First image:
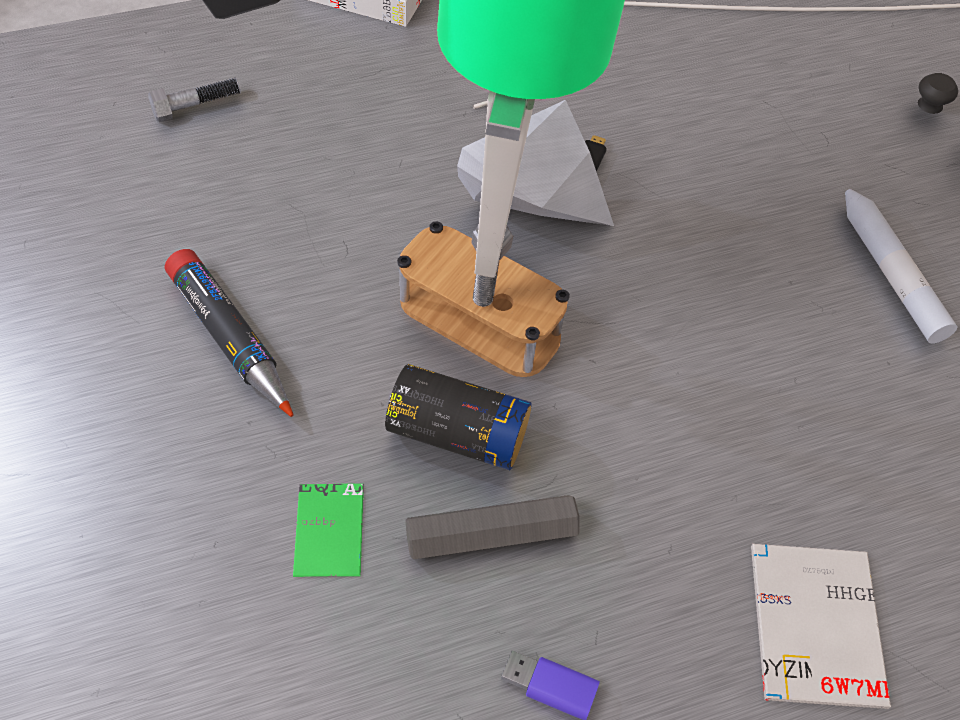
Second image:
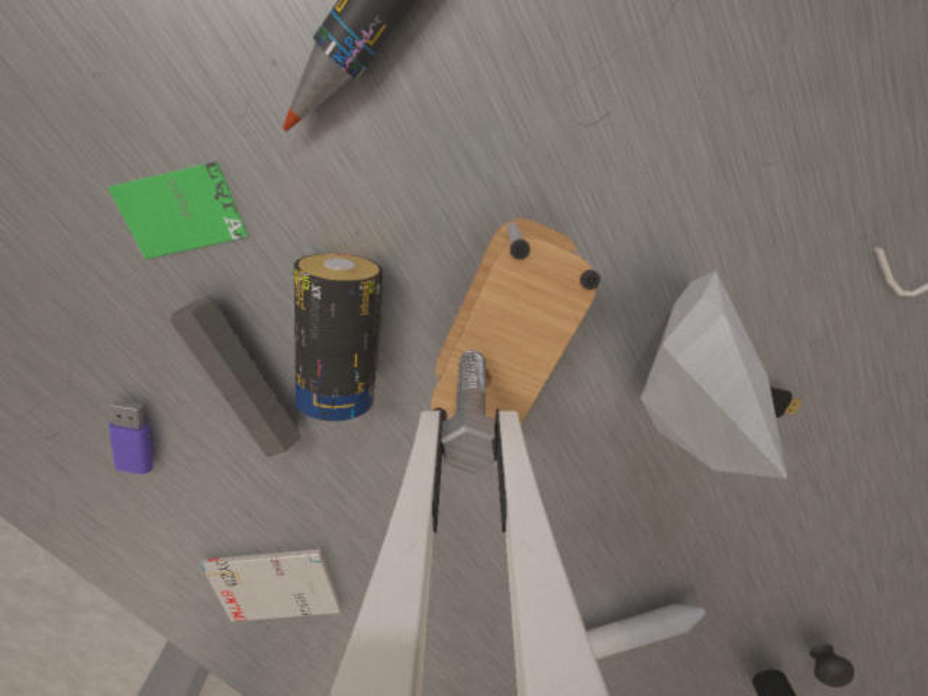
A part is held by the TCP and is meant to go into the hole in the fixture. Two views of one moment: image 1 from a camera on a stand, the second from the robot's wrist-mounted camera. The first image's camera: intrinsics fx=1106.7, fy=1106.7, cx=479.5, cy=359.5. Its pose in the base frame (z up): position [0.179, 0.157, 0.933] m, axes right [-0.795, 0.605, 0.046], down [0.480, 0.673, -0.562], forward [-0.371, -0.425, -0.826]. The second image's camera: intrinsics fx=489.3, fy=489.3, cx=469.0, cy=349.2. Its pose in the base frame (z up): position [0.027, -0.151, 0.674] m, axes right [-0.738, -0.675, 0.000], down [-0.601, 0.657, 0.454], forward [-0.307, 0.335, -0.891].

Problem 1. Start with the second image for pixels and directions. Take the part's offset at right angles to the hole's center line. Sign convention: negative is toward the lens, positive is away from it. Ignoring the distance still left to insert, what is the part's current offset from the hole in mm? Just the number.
-9.5

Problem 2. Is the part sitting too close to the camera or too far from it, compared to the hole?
Too close

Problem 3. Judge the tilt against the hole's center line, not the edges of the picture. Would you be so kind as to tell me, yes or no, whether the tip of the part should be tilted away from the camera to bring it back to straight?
Yes

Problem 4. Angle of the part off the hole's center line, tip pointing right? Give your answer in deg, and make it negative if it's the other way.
1.4

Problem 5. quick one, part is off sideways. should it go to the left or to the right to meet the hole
to the right

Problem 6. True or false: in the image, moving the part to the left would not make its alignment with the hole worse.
False
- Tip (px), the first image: [482, 298]
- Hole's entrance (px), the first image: [502, 302]
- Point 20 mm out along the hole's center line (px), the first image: [505, 276]
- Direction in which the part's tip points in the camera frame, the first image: [-0.09, 0.53, 0.84]
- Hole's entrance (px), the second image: [478, 378]
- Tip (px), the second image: [472, 360]
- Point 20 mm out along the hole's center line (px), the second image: [479, 407]
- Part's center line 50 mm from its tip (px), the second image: [469, 451]
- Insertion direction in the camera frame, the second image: [0.00, -0.45, 0.89]
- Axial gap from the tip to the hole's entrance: 3.0 mm
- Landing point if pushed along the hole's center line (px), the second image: [472, 357]
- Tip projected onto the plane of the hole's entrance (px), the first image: [482, 302]

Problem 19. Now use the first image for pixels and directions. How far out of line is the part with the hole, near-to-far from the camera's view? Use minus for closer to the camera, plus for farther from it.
-1.4 mm

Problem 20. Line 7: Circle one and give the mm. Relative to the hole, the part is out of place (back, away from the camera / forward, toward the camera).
Forward, toward the camera, 1.4 mm
